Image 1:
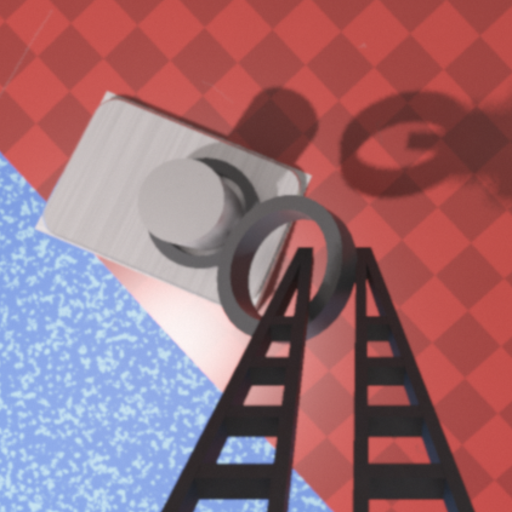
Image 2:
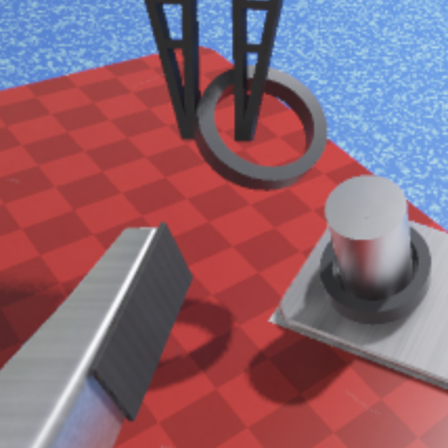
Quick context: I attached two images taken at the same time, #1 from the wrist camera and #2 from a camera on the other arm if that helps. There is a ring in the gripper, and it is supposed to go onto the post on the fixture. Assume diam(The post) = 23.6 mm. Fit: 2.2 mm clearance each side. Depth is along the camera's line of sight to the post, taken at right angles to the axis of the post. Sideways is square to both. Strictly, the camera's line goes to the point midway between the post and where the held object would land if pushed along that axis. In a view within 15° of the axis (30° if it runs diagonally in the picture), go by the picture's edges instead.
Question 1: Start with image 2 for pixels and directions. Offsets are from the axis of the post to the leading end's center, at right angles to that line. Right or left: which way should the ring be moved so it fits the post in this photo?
right
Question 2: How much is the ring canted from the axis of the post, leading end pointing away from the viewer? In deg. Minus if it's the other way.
22
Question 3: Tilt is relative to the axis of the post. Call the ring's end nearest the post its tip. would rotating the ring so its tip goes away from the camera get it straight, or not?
no
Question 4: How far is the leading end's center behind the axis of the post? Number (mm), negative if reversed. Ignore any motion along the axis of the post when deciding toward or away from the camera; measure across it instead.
28.6
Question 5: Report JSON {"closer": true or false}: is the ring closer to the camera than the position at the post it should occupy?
{"closer": false}
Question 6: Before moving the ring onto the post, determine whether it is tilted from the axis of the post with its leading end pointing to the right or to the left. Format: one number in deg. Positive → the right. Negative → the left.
-23
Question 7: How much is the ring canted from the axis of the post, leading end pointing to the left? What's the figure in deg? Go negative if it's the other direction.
23
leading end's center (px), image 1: [294, 271]
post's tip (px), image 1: [181, 200]
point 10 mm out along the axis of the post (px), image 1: [172, 195]
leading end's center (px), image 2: [258, 134]
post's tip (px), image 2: [366, 206]
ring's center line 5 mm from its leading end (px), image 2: [263, 126]
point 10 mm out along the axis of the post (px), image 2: [362, 184]
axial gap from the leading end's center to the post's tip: 9.4 mm
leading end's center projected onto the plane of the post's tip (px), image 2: [265, 155]
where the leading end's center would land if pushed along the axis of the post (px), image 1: [296, 272]
